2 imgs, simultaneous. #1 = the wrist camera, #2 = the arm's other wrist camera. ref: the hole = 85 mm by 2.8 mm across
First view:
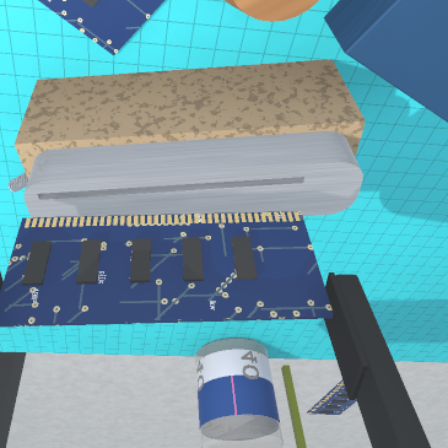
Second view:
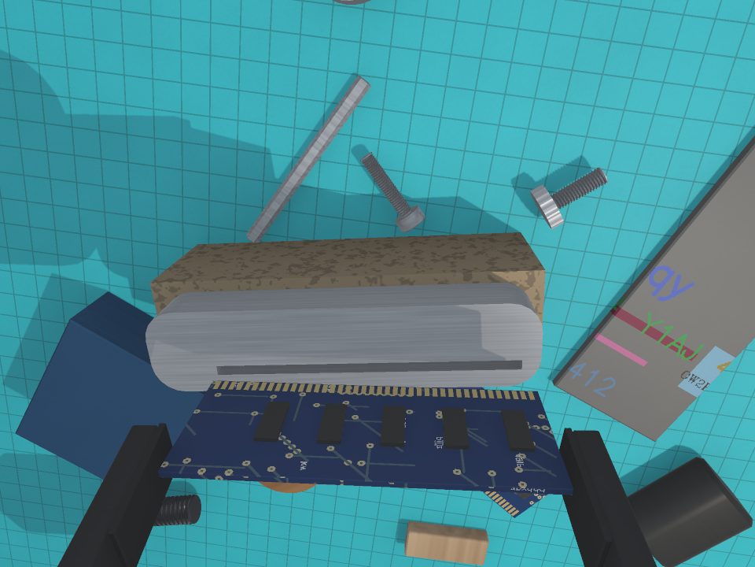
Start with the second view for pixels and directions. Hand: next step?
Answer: Turn the grasped workpiece 3° counterclockwise, as seen from its rear end. Move the grasped workpiece 2.5 mm left and 0.7 mm farther from the camera. Then slide it straight in.
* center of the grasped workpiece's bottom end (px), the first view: (162, 215)
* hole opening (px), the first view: (170, 188)
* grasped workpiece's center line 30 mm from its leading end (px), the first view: (163, 306)
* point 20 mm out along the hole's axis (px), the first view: (171, 239)
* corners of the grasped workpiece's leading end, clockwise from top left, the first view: (29, 217), (294, 210), (293, 214), (30, 220)
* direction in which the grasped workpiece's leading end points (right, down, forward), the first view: [-0.02, -0.66, 0.75]
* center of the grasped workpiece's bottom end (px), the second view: (372, 387)
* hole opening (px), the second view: (366, 367)
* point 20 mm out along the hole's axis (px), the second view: (359, 409)
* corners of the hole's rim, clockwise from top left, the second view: (219, 366), (519, 360), (518, 369), (220, 374)
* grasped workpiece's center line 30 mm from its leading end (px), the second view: (362, 469)
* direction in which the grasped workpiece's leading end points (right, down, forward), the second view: [0.06, -0.39, 0.92]
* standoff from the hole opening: 10.8 mm
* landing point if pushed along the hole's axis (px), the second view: (375, 366)
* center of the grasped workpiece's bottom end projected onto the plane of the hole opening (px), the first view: (162, 189)
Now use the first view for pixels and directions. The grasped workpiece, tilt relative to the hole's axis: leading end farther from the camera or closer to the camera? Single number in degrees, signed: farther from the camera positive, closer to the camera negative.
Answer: +1
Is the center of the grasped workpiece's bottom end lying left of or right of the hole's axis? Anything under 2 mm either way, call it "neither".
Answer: left
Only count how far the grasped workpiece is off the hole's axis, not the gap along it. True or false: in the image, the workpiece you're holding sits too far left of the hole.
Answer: True
